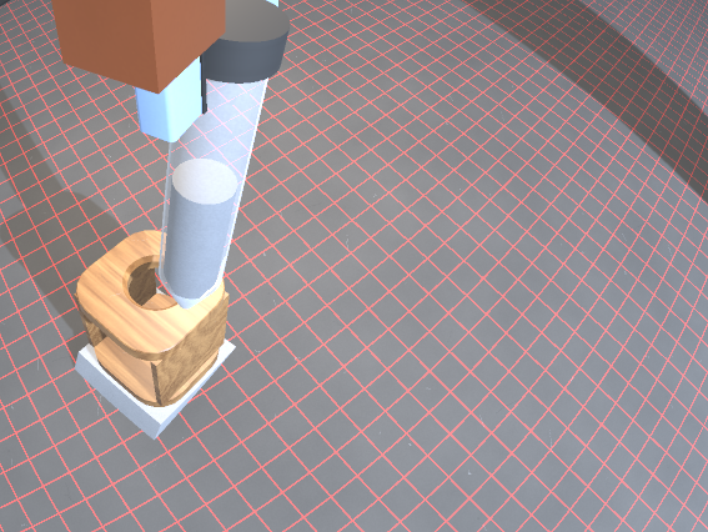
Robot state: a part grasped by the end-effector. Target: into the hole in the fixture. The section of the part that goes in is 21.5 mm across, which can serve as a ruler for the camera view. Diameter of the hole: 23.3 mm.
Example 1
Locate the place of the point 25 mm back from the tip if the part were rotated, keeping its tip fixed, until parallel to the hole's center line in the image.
(185, 262)

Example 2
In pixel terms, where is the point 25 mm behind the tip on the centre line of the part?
(192, 262)

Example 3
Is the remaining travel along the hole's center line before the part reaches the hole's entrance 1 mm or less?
no

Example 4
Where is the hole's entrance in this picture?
(156, 281)

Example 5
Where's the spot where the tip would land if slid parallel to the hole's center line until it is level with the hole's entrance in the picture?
(186, 316)

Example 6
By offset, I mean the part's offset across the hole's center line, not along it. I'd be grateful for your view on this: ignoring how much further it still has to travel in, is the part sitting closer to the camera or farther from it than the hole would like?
closer

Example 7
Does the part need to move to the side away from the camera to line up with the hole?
Yes

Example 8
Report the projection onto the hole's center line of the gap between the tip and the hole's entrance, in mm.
10

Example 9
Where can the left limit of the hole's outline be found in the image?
(126, 282)

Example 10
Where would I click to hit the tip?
(185, 302)

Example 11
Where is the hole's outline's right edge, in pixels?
(185, 280)

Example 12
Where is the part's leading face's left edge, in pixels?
(178, 302)
